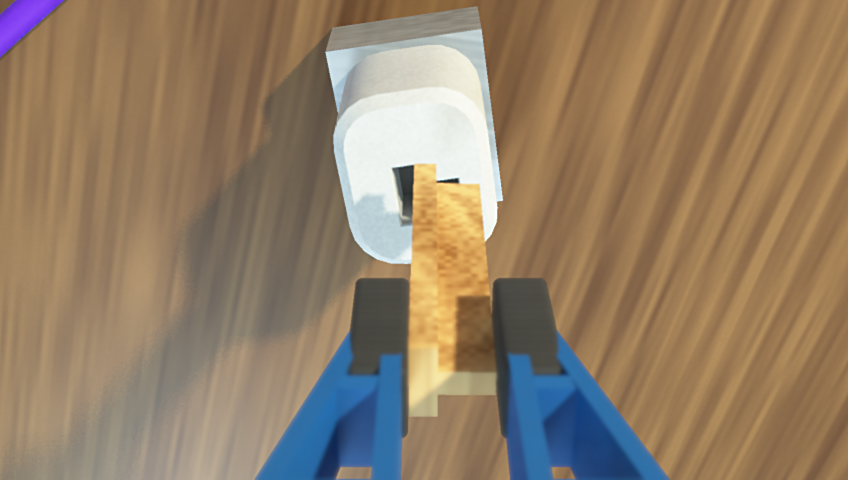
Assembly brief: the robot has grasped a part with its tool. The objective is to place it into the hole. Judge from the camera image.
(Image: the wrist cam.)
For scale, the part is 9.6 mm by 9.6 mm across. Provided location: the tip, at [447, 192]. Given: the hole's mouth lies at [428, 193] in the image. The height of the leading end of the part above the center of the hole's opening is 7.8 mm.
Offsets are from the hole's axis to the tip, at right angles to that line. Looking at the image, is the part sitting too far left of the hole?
No
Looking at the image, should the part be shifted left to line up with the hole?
Yes
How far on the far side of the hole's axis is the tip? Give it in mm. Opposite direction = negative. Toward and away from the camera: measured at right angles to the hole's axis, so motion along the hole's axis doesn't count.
-3.7
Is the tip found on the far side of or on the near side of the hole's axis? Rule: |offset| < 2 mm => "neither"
near side
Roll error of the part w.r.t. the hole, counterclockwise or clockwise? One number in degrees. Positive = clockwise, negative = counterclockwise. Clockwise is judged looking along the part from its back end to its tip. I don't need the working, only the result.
9
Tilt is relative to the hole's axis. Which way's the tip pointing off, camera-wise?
Toward the camera.
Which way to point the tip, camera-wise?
Away from the camera.
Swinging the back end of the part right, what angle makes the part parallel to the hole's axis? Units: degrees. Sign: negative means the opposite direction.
0
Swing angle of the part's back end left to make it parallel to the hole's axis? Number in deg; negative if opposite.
0
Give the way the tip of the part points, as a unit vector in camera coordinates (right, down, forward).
[0.01, -0.52, 0.85]
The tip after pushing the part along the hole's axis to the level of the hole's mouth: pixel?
[446, 171]
